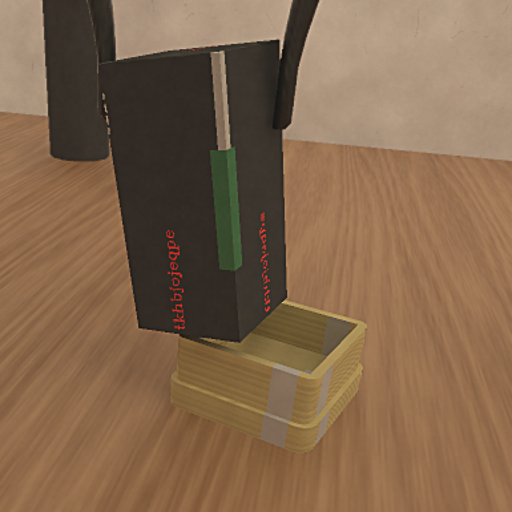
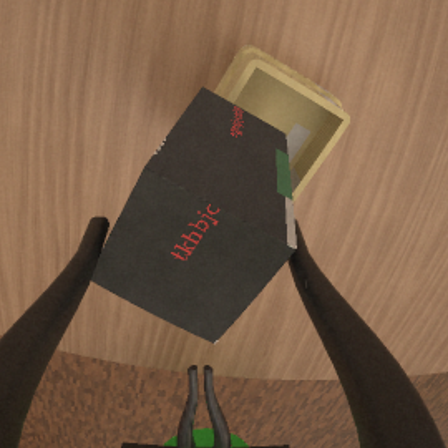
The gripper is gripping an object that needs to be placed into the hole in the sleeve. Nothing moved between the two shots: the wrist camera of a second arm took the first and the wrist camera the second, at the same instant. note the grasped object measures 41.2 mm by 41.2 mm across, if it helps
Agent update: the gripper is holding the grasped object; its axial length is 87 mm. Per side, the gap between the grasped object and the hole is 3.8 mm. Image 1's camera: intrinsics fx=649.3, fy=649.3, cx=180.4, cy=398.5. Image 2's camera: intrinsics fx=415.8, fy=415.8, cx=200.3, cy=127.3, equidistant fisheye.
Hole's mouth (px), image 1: (275, 329)
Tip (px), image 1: (214, 313)
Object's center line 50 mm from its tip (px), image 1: (202, 175)
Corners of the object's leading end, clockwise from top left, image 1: (138, 328), (193, 288), (287, 298), (239, 343)
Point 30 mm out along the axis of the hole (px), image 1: (286, 253)
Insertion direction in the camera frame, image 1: [-0.05, 0.84, 0.53]
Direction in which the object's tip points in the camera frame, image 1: [0.11, 0.86, 0.50]
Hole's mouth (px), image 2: (273, 138)
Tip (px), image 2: (221, 148)
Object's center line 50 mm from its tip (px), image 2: (204, 201)
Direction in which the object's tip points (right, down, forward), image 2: [0.16, -0.31, 0.94]
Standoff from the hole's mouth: 6.1 mm
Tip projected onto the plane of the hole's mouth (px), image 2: (221, 143)
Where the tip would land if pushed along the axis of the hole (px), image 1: (213, 327)
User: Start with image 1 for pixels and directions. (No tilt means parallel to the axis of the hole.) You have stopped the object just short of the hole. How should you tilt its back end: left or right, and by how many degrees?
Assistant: Right, 9°
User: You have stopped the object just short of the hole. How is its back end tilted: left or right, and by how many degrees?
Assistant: Left, 9°
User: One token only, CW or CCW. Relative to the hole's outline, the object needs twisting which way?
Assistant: CW
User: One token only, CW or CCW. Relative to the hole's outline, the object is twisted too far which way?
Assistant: CCW
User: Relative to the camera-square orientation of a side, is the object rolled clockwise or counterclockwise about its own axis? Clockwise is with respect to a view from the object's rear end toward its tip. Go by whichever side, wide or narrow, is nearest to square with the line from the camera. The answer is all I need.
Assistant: Clockwise
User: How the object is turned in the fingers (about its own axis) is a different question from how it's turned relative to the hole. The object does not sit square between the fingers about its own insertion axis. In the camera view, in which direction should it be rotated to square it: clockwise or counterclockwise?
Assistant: Counterclockwise
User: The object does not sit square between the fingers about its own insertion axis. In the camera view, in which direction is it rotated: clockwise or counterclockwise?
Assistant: Clockwise
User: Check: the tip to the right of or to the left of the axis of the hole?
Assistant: Left
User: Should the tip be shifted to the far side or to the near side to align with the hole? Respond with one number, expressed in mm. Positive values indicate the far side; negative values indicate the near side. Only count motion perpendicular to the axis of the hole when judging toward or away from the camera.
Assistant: 4.4
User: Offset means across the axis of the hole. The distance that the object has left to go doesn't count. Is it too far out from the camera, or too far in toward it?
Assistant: Too far in toward the camera, 4.4 mm.
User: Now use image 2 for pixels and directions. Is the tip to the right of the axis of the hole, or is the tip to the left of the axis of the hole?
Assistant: Left
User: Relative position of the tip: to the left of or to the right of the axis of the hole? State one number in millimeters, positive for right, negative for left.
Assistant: -23.5
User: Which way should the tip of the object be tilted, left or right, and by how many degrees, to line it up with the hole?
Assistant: Left, 8 degrees
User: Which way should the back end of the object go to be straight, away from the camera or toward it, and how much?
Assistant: Away from the camera, 4 degrees.
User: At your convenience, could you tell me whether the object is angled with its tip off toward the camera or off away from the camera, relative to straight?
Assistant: Away
